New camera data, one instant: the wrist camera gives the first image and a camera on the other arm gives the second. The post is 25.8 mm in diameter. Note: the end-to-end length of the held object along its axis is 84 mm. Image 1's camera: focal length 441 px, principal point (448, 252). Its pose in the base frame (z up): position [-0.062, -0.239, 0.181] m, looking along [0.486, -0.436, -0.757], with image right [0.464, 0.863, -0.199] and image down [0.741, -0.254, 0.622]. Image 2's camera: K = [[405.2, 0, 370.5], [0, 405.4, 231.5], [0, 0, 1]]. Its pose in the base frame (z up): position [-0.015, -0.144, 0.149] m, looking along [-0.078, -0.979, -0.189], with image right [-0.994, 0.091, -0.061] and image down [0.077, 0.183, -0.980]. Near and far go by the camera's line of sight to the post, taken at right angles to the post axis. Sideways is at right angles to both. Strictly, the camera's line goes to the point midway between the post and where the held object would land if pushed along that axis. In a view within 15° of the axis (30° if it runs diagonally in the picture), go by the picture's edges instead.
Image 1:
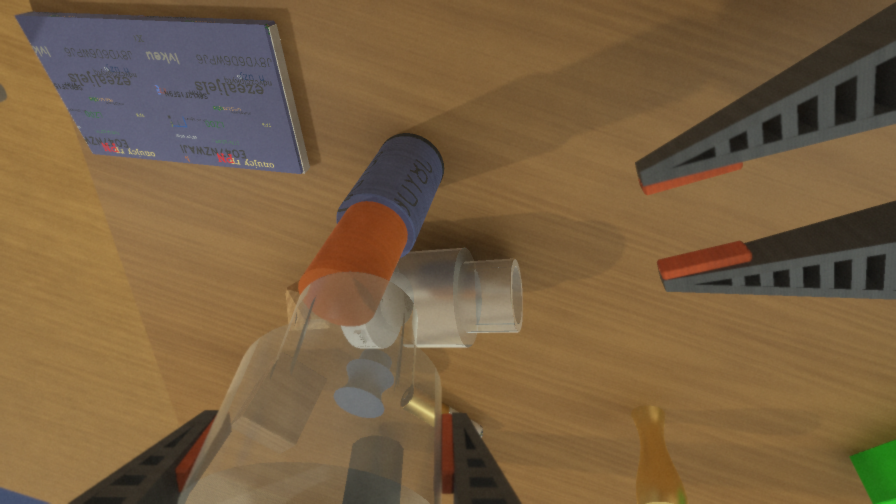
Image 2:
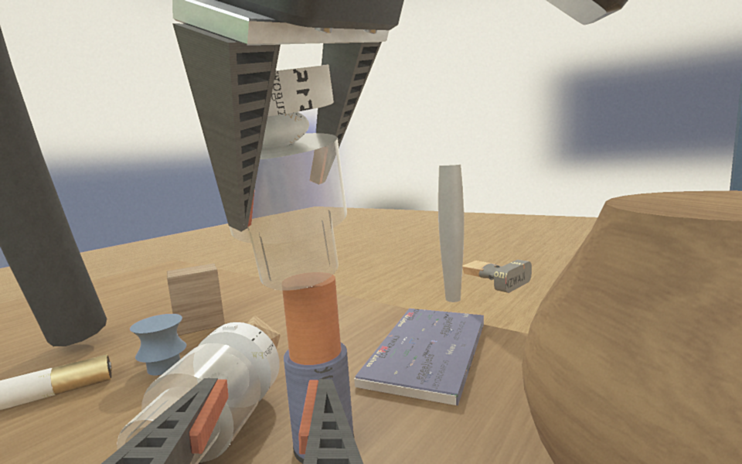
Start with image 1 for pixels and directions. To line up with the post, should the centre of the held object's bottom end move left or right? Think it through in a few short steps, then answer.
Leading end at (357, 317), post at (336, 299)
Gap along the axis ≈ 8.2 mm
Pushed straight on, it lands at (367, 298)
Its miss has a component of 26.6 px right
Scale that way ≈ 3.21 px/mm
Offset = 26.6 / 3.21 = 8.3 mm
Answer: Left
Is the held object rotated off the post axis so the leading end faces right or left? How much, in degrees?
Left, 10 degrees
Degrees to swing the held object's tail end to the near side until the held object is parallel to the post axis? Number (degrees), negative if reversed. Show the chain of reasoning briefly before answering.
If it were straight, the held object would be seen about 53° from end-on
It's seen about 46° from end-on
Its tail end leans 53 - 46 = 7° to the near side, so its leading end points to the far side
Answer: -7
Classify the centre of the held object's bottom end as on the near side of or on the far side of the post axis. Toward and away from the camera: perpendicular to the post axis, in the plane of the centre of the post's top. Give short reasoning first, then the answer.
Image 1: leading end at (357, 317), post at (336, 299)
Image 2: leading end at (299, 270), post at (308, 279)
Let g be the gap along the axis, d the offset away from image 1's camera, and s the offset to the right in image 1
s ≈ 8.3 mm
In image 1 it looks 2.0 mm out along the axis: 0.79 g + 0.62 d - 0.02 s = 2.0
In image 2 it looks -3.6 mm across the axis (right is positive): -0.51 d - 0.86 s = -3.6
Solving: g = 8.2 mm, d = -6.9 mm
Answer: Near side
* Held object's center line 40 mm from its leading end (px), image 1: (330, 445)
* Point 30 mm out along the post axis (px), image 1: (292, 378)
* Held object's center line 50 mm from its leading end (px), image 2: (278, 161)
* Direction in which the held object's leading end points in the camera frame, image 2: [0.10, 0.91, 0.39]
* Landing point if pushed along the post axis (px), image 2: (301, 287)
